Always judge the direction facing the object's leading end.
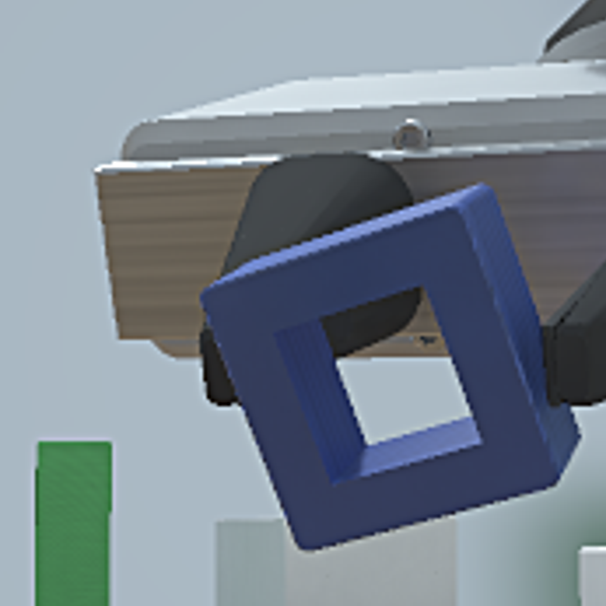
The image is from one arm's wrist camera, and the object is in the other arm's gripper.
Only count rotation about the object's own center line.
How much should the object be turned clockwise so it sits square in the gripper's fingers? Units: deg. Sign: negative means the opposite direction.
+15
